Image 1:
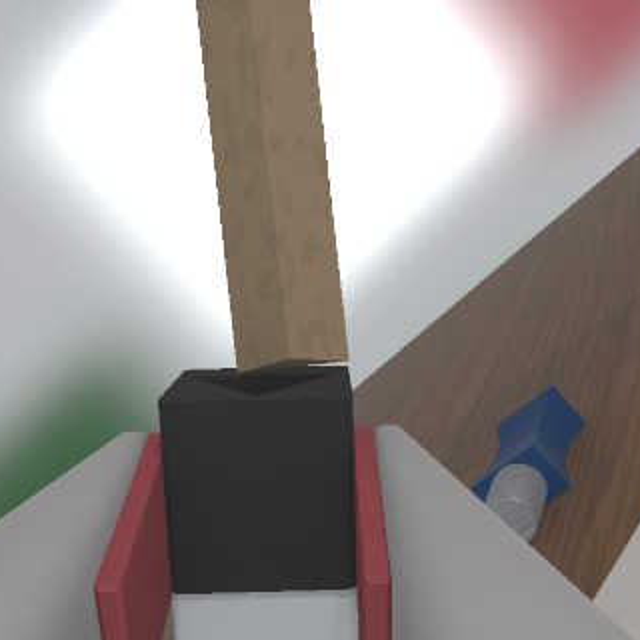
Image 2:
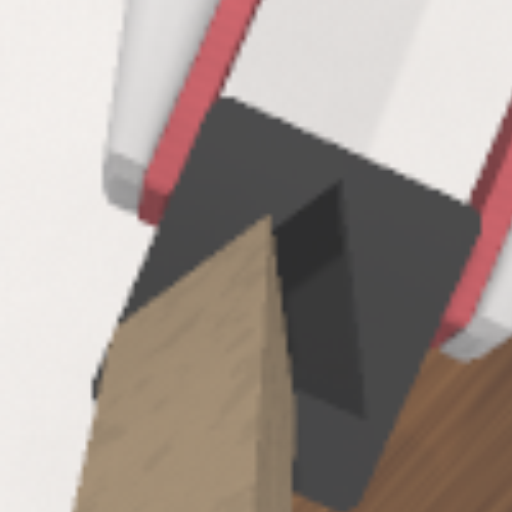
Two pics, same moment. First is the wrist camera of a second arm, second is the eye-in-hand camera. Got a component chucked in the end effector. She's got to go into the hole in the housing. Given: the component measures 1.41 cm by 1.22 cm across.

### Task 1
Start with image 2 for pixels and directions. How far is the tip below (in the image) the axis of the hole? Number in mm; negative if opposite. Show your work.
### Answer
Tip at [225, 316], hole at [285, 308]
Gap along the axis ≈ 1.7 mm
Pushed straight in, it lands at [226, 315]
Its miss has a component of 6.9 px down in the image
Scale that way ≈ 14.01 px/mm
Offset = 6.9 / 14.01 = 0.5 mm
Answer: 0.5

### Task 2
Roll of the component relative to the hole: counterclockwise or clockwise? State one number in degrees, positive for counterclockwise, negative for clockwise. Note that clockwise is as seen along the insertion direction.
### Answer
1

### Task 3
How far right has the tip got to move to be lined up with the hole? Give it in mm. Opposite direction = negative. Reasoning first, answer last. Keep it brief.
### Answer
Tip at [225, 316], hole at [285, 308]
Gap along the axis ≈ 1.7 mm
Pushed straight in, it lands at [226, 315]
Its miss has a component of 59.4 px left
Scale that way ≈ 13.87 px/mm
Offset = 59.4 / 13.87 = 4.3 mm
Answer: 4.3

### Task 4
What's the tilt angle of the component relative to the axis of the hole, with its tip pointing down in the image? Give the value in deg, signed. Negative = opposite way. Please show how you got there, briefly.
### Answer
Tip at [225, 316]
30 mm back along its center line: [210, 467]
If it were straight, that would be at [216, 351]
The difference has a component of 117.4 px down in the image
At about 16.52 px/mm, that's 117.4 / 16.52 = 7.1 mm
Its rear end leans asin(7.1 / 30) = 14° that way, so its tip points up in the image
Answer: -14
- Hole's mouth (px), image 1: [261, 382]
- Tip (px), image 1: [292, 364]
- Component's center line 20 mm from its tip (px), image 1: [273, 199]
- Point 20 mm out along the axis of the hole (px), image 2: [286, 328]
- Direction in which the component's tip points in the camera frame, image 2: [0.00, -0.45, 0.90]
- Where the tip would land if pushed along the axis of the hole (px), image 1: [292, 378]
